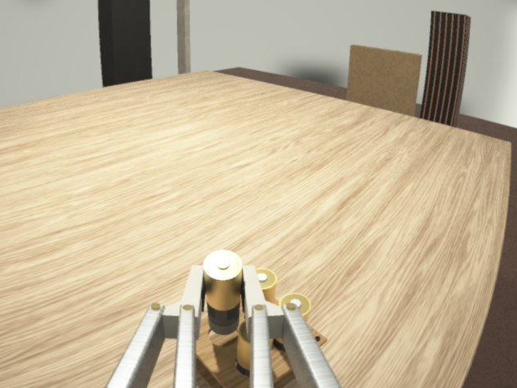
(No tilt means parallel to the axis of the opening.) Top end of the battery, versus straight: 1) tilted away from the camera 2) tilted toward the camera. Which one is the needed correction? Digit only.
1
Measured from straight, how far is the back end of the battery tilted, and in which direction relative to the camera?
9°, toward the camera
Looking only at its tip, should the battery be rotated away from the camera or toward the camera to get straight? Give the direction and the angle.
Toward the camera, 9°
